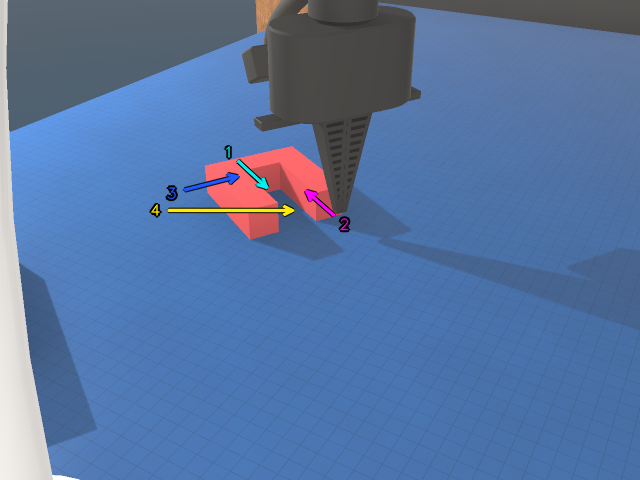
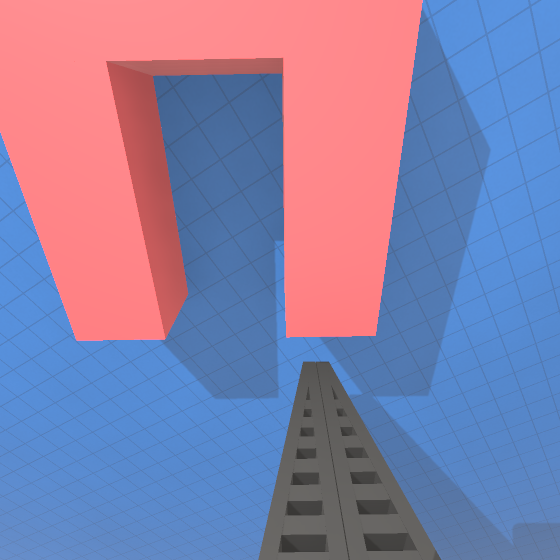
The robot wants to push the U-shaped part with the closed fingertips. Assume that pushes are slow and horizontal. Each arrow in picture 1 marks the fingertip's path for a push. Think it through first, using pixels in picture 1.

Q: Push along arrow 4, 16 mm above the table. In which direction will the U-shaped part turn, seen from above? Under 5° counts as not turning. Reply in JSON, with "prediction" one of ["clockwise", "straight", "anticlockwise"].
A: Center of mass: (269, 186)
Path: (169, 210) to (292, 210)
Looking along the push, its line passes 44 mm right of the center of mass.
Pushing on the right turns it counterclockwise.
Answer: {"prediction": "anticlockwise"}
